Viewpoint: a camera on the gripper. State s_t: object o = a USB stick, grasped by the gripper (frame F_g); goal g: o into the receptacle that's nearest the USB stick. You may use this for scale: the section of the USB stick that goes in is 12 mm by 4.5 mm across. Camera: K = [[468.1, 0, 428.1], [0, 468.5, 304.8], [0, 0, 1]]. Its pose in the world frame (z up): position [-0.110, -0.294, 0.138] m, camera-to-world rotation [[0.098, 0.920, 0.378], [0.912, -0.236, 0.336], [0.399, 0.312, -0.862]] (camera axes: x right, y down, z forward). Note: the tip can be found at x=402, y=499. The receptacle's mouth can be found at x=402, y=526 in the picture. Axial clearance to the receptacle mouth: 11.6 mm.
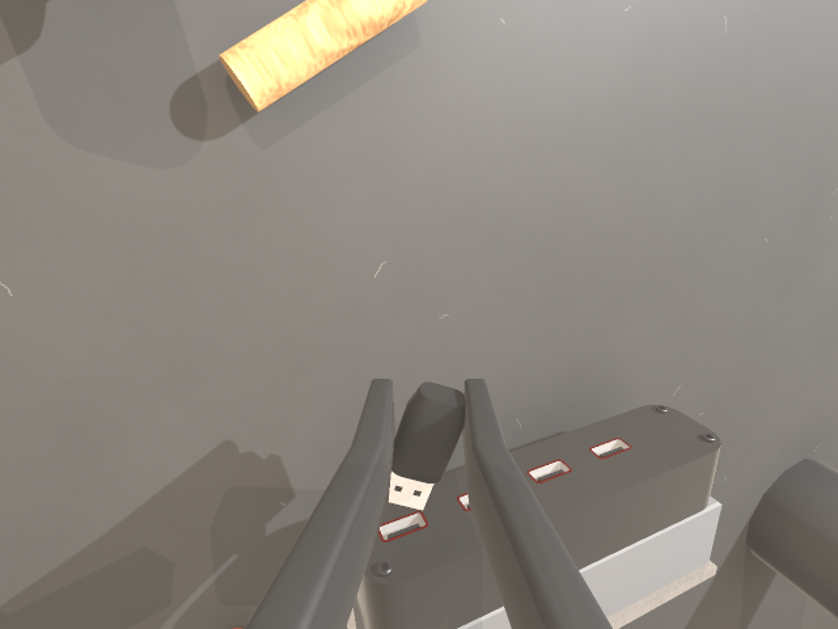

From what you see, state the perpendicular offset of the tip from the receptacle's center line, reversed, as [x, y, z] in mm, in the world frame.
[0.0, 0.0, -2.1]

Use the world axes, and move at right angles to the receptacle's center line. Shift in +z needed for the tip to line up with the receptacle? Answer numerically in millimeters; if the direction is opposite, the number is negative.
-2.1

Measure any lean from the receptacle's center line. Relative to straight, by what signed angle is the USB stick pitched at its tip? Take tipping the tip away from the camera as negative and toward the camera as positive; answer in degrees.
-5°

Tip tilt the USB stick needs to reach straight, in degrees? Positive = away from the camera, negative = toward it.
-5°

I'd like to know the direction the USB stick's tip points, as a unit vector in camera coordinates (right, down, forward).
[-0.30, 0.87, 0.38]

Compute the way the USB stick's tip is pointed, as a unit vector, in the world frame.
[0.92, -0.35, -0.18]

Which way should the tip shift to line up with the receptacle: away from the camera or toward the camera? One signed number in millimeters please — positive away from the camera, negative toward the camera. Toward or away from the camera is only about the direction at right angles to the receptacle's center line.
2.0

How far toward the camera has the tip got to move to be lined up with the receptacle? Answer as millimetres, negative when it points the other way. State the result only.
-2.0

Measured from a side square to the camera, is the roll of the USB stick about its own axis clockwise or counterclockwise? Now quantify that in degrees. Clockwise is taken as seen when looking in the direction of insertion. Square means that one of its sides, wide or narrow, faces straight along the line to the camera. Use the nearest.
Counterclockwise, 13°

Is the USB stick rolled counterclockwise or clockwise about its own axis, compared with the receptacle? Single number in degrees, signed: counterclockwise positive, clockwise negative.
-24

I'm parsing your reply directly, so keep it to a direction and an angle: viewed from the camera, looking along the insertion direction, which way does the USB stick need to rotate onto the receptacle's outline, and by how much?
counterclockwise 24°

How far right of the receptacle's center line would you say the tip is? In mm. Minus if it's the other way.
0.6

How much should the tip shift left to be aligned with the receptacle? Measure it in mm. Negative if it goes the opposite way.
0.6

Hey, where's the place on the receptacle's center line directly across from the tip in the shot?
x=399, y=494

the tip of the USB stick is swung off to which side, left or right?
left

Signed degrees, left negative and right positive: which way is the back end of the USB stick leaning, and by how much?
+20°

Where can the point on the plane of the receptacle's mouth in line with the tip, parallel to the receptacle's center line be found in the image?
x=405, y=531
